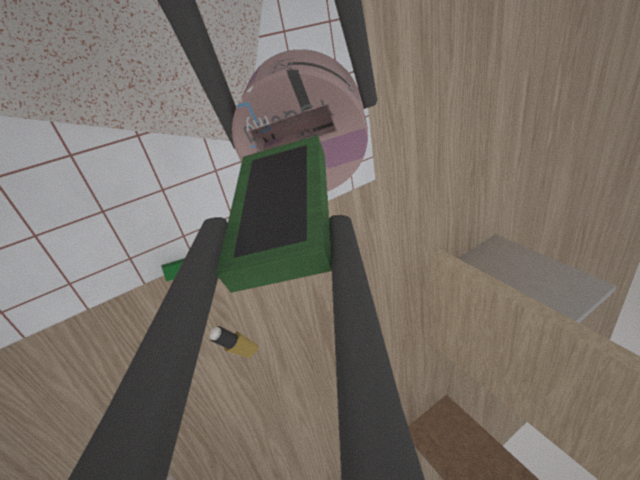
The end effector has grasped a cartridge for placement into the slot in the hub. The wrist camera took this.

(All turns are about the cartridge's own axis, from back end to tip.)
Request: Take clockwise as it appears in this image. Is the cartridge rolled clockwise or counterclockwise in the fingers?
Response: counterclockwise
